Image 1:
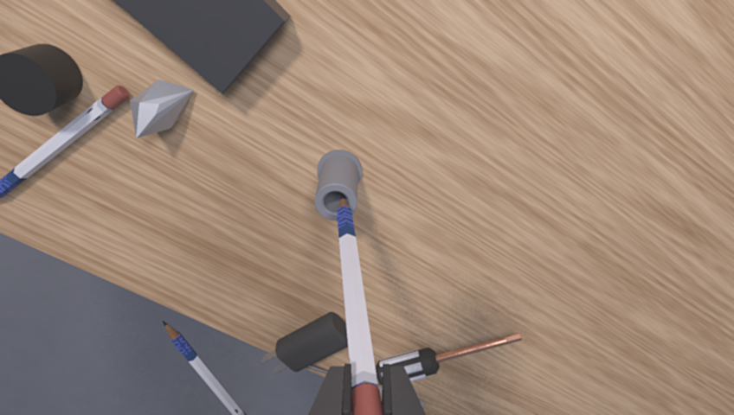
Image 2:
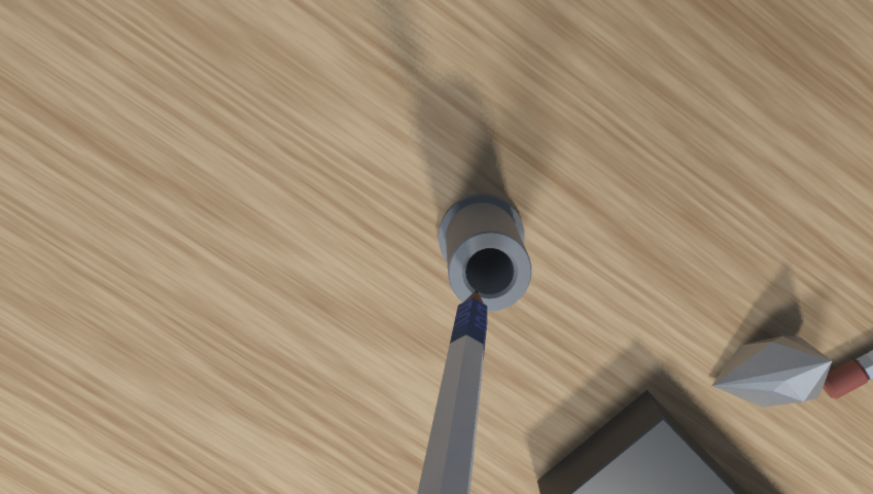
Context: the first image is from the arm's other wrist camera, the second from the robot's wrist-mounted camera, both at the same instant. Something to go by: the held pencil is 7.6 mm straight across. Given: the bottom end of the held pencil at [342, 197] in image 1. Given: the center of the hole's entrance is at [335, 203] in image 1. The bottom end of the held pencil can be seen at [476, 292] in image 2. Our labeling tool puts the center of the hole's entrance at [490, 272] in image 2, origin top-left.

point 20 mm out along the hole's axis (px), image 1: [333, 225]
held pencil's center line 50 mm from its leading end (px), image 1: [349, 261]
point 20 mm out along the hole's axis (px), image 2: [496, 299]
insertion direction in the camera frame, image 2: [-0.01, -0.26, 0.97]
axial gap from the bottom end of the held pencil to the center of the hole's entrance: 0.0021 m
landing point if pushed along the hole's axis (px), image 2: [475, 289]
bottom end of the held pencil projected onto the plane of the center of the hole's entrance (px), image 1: [342, 194]

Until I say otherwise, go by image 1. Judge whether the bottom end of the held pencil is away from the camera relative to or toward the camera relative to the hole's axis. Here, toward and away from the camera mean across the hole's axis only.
toward

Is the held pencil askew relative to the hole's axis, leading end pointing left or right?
left

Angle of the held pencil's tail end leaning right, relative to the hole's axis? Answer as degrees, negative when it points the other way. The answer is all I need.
6

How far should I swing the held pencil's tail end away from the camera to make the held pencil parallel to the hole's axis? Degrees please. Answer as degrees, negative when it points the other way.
1

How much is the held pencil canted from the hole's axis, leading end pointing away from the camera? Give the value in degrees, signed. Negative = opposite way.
1

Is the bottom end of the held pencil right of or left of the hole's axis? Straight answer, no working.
right
